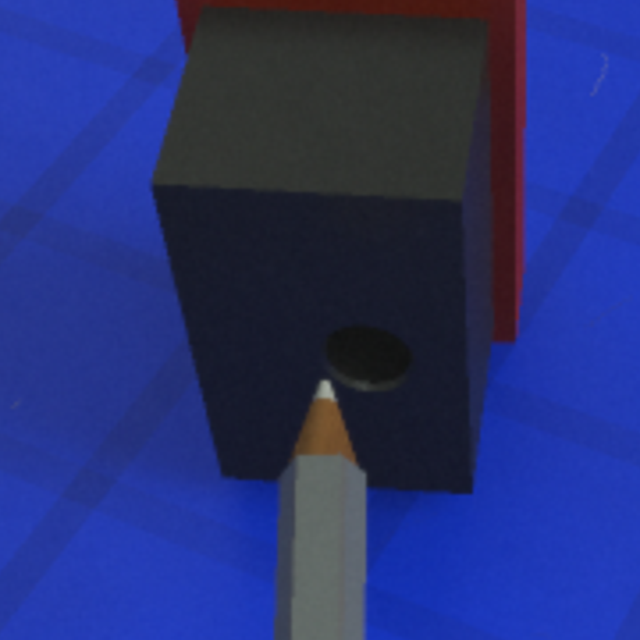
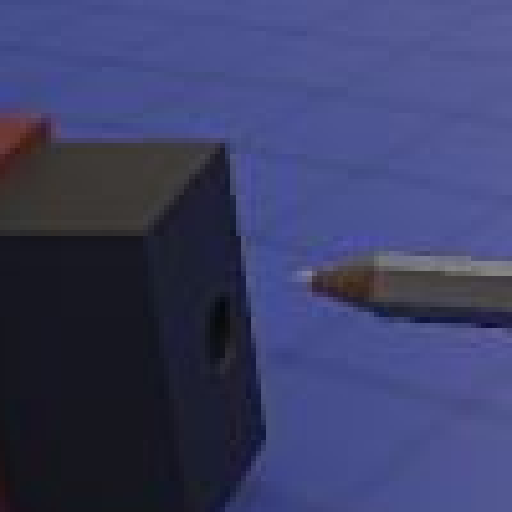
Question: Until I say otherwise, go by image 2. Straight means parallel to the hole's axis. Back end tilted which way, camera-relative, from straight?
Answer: Away from the camera.
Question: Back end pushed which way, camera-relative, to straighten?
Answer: Toward the camera.
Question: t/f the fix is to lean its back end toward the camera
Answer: true
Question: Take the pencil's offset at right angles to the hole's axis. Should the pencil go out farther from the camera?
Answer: Yes
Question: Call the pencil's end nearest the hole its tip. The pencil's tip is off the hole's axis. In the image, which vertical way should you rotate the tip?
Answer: Down
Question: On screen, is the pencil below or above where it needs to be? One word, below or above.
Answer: above
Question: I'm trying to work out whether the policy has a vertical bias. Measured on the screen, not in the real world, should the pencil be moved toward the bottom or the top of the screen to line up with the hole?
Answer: Bottom
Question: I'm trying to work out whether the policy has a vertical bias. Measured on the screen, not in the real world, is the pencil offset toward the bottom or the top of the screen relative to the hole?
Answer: Top
